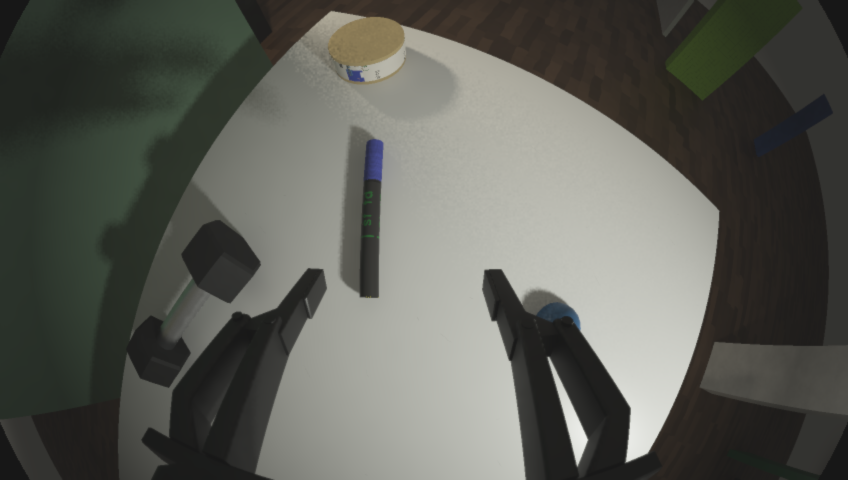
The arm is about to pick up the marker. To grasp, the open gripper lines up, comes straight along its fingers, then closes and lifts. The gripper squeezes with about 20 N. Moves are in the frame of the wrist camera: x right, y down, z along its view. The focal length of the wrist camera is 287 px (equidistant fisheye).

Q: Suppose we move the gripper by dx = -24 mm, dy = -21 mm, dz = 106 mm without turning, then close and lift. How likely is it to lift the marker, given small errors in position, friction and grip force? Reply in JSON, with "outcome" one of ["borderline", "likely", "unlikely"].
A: {"outcome": "borderline"}
